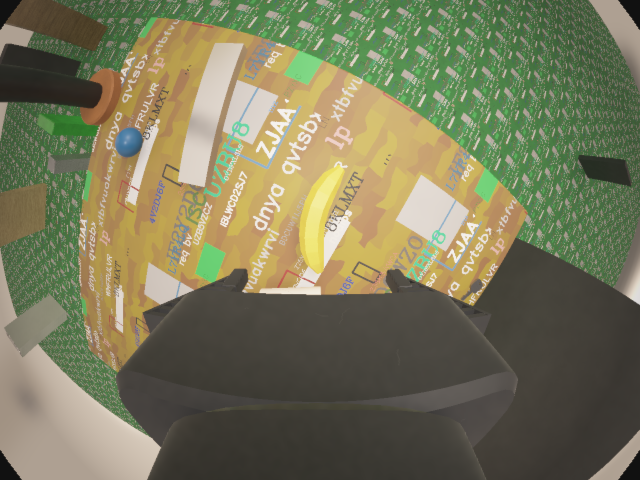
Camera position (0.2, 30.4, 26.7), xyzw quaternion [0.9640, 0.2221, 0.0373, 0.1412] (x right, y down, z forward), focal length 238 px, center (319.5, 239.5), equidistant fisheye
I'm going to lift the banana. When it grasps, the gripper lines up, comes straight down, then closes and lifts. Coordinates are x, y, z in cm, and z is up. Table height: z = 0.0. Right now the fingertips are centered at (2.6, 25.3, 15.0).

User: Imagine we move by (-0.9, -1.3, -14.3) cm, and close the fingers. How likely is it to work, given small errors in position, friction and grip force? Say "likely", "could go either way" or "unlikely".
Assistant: likely

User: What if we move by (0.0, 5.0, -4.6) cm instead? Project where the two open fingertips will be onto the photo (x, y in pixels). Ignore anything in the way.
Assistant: (292, 186) and (402, 189)

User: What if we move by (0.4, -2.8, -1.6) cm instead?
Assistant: (247, 301) and (362, 302)
